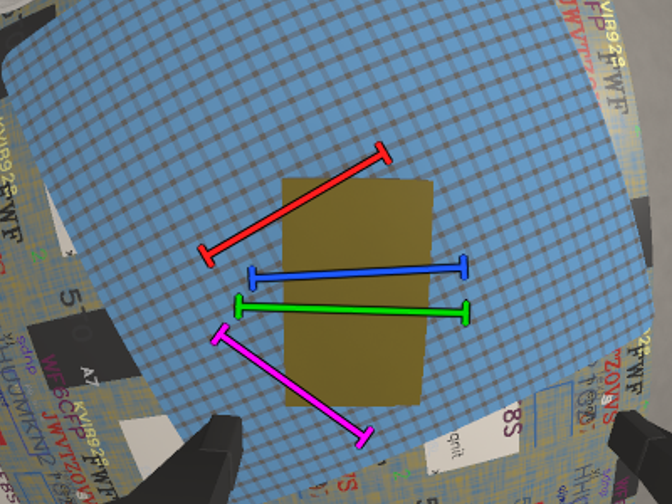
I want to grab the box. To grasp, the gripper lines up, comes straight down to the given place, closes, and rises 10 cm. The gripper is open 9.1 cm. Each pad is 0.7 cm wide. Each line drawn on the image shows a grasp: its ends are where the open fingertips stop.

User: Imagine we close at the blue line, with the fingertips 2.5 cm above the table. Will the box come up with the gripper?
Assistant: Yes.
